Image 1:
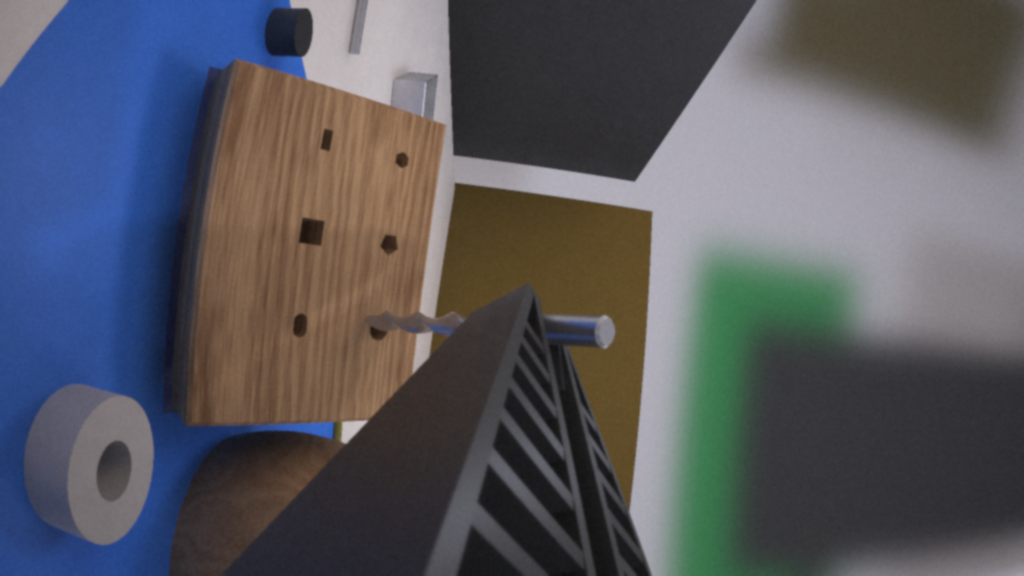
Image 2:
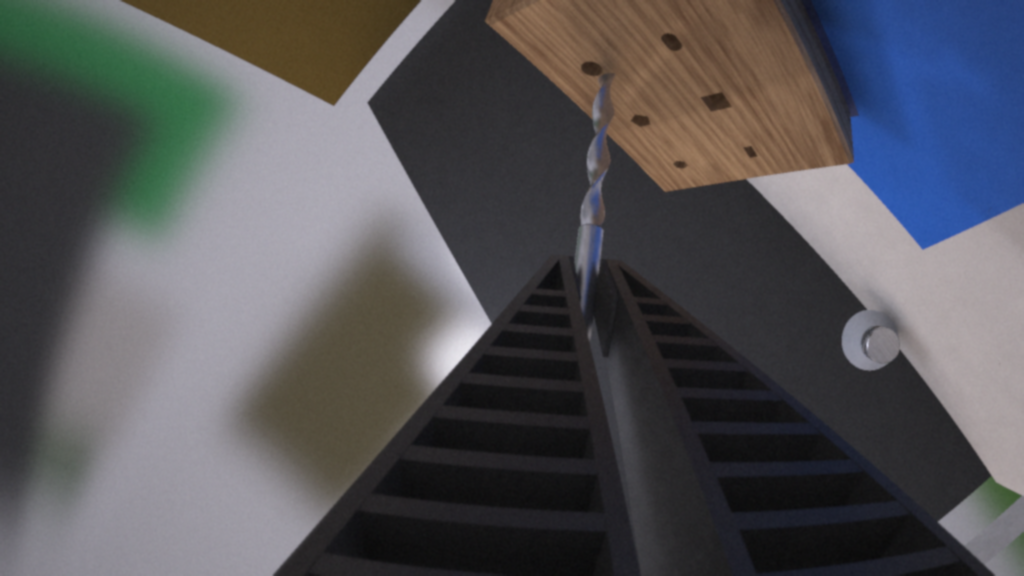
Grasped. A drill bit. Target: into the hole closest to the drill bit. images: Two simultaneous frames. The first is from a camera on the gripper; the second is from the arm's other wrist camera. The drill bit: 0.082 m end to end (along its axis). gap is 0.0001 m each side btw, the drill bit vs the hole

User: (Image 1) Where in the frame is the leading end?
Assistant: (373, 319)

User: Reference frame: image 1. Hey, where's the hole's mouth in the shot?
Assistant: (378, 330)

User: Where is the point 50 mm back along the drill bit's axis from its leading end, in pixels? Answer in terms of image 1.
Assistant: (488, 326)

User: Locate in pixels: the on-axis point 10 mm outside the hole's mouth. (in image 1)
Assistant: (397, 335)

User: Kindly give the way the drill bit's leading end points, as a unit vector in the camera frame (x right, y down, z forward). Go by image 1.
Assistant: [-0.70, 0.01, 0.71]

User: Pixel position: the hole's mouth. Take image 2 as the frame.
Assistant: (591, 68)

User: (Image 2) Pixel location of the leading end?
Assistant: (606, 76)

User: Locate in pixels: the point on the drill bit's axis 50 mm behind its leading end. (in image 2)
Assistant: (589, 245)

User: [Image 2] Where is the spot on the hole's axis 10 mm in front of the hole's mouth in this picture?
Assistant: (585, 95)

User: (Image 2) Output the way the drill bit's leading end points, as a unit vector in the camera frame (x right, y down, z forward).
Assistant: [0.15, -0.96, 0.24]

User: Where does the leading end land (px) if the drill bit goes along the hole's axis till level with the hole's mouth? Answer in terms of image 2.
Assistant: (607, 72)

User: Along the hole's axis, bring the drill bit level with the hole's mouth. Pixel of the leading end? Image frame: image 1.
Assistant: (371, 318)

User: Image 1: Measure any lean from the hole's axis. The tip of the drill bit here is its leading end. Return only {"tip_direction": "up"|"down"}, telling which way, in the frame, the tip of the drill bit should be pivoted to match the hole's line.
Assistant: {"tip_direction": "up"}

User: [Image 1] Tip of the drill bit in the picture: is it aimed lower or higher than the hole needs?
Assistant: lower

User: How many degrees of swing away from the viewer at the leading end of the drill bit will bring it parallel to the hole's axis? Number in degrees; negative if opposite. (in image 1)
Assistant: -2

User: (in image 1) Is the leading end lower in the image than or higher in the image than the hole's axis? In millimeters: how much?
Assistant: Higher, 2.6 mm

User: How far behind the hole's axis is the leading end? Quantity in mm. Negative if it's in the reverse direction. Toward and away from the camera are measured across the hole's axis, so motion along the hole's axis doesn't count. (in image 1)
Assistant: -3.7

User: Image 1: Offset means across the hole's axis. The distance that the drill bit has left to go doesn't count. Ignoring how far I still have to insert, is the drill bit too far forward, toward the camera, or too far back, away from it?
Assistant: It's too far forward.

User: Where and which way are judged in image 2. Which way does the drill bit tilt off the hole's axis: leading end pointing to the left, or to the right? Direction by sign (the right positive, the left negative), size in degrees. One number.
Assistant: -5

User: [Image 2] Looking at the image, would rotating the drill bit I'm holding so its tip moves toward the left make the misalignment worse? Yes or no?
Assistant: Yes
